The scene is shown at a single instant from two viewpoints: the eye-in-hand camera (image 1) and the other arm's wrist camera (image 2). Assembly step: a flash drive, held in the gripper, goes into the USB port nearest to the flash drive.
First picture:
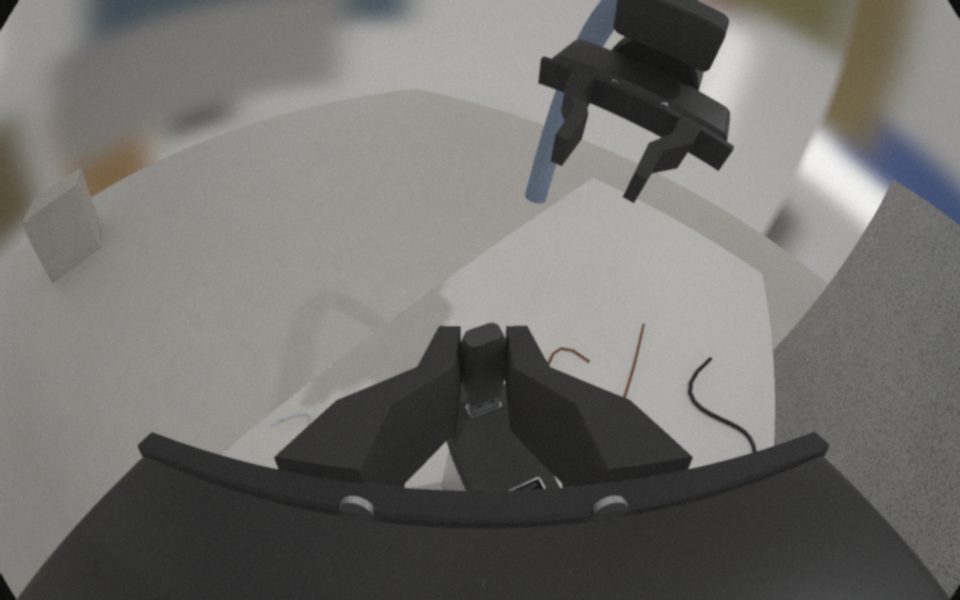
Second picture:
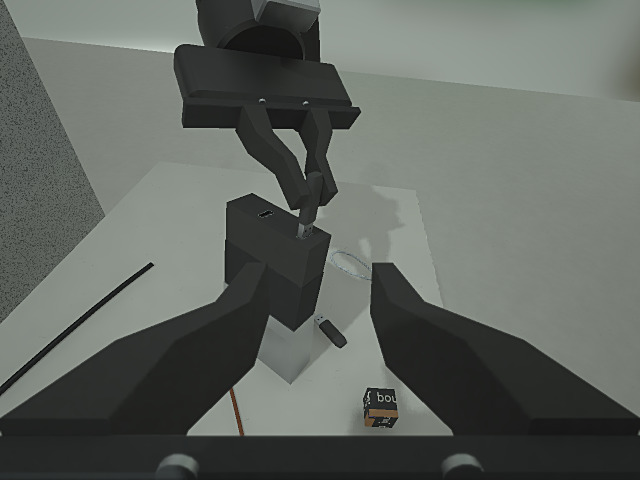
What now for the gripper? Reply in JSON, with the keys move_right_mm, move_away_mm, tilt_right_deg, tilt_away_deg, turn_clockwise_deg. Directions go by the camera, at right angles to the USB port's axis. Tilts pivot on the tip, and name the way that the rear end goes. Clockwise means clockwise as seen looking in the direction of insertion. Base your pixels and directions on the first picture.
{"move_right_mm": 0.1, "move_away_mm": -0.1, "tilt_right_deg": 0, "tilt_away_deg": 0, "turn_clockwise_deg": 0}
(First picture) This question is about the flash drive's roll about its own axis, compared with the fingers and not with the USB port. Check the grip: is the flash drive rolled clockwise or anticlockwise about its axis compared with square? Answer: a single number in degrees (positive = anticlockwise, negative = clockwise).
+23
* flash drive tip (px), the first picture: (483, 405)
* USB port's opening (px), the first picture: (483, 405)
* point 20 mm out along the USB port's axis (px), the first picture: (483, 381)
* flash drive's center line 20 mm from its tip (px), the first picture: (483, 381)
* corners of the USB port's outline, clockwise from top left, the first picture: (466, 406), (495, 395), (500, 405), (471, 416)
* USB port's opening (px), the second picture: (304, 235)
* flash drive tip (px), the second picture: (304, 235)
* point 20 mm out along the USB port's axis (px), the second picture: (308, 211)
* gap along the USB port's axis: 0.2 mm
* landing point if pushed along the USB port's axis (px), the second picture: (304, 235)
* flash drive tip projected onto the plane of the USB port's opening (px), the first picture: (483, 405)
